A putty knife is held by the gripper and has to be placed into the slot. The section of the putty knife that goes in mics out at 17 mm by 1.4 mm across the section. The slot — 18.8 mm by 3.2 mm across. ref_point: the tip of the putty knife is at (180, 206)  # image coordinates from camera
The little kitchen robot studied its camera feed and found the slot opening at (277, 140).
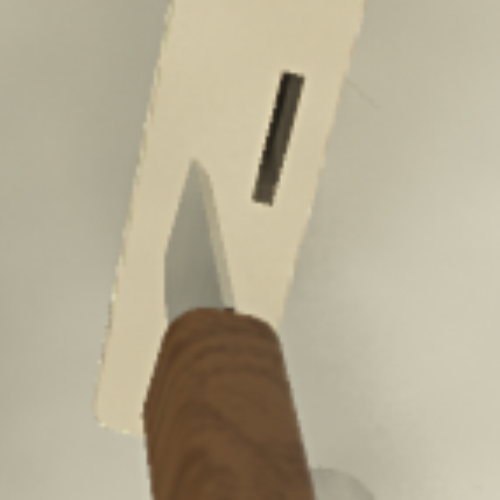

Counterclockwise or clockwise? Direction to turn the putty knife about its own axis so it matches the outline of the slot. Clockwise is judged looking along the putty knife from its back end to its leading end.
counterclockwise
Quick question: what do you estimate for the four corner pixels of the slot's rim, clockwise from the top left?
(282, 70), (305, 76), (272, 206), (250, 200)
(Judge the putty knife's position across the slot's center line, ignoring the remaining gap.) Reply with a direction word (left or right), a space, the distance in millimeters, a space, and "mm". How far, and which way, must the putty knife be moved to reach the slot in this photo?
right 12 mm
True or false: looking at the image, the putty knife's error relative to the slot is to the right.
False
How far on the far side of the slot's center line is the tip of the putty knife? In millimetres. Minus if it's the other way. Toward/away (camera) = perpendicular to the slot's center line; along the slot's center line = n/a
1
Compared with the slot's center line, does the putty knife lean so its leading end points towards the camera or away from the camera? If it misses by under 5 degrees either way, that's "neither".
neither
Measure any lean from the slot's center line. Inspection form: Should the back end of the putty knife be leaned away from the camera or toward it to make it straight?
The back end should be leaned 2.1° toward the camera.
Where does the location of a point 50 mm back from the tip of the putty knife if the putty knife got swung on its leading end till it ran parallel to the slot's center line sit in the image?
(155, 403)
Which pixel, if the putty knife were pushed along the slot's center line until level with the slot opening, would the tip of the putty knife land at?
(189, 139)
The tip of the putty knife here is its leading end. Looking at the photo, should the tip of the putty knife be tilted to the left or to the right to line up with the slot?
To the right.
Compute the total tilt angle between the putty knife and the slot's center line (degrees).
8.2 degrees
